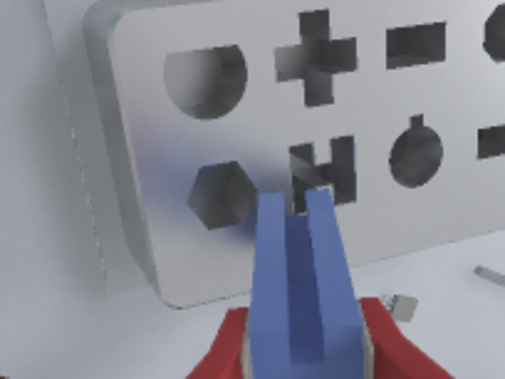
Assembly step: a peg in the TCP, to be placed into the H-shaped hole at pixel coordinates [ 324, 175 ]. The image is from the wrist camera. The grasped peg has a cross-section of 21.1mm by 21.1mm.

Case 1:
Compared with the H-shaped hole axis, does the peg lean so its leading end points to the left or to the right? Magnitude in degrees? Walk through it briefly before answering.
Leading end at (296, 224)
50 mm back along its center line: (302, 290)
If it were straight, that would be at (374, 282)
The difference has a component of 67.6 px to the left
At about 3.7 px/mm, that's 67.6 / 3.7 = 18.3 mm
Its rear end leans asin(18.3 / 50) = 21° that way, so its leading end points to the right
Answer: 21 deg right
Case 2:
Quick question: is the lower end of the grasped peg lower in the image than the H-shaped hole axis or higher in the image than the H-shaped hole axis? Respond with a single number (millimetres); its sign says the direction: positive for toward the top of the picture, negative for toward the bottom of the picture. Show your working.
Leading end at (296, 224), H-shaped hole at (324, 175)
Gap along the axis ≈ 9.1 mm
Pushed straight in, it lands at (285, 216)
Its miss has a component of 36.3 px toward the bottom of the picture
Scale that way ≈ 3.09 px/mm
Offset = 36.3 / 3.09 = 11.7 mm
Answer: -11.7
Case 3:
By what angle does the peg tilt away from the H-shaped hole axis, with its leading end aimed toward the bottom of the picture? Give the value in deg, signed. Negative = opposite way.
0
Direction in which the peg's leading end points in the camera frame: [-0.04, -0.45, 0.89]
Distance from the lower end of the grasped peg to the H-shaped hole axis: 17.7 mm
